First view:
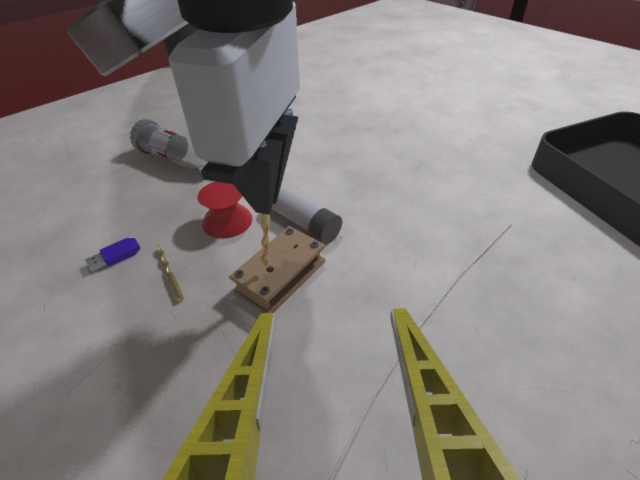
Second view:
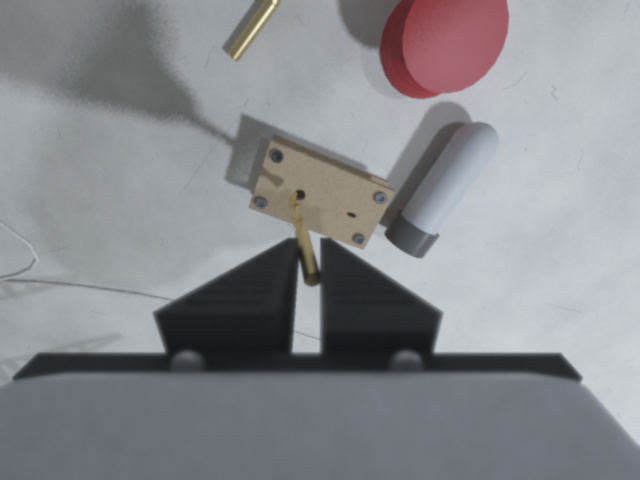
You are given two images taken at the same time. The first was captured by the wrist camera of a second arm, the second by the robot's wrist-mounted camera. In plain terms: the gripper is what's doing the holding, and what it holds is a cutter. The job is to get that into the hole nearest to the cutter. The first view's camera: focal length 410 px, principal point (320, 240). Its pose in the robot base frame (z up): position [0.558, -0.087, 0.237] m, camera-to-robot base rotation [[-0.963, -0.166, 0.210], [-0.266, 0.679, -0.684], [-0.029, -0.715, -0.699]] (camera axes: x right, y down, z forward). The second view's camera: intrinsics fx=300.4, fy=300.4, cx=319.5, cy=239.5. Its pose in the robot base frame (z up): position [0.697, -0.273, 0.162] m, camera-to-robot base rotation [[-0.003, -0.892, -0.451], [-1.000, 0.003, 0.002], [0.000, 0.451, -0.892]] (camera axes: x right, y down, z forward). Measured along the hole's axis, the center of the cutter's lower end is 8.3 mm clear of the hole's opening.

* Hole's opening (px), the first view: (269, 269)
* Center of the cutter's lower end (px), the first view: (264, 263)
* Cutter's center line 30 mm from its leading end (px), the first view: (265, 228)
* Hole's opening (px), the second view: (299, 195)
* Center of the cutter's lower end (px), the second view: (292, 196)
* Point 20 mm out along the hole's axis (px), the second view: (296, 209)
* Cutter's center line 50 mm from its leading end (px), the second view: (307, 256)
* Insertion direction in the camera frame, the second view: [0.00, -0.45, 0.89]
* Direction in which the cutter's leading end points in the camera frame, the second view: [-0.17, -0.52, 0.84]
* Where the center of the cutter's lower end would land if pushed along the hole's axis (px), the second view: (294, 191)
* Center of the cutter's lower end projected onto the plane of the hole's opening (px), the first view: (265, 271)
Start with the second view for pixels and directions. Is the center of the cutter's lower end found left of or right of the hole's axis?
Left
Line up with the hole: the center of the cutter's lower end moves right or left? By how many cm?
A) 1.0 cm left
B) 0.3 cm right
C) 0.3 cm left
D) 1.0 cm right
B
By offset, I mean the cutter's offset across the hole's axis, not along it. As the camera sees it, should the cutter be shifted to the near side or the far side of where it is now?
the far side
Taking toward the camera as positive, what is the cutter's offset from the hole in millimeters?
1 mm
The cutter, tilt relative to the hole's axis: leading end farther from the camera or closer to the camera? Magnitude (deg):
Closer, 2.3°
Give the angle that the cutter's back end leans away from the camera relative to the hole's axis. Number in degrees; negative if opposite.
2.3
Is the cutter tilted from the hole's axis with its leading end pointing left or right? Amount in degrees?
Left, 10.7°
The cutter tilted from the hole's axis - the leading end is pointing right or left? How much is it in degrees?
Left, 10.7°
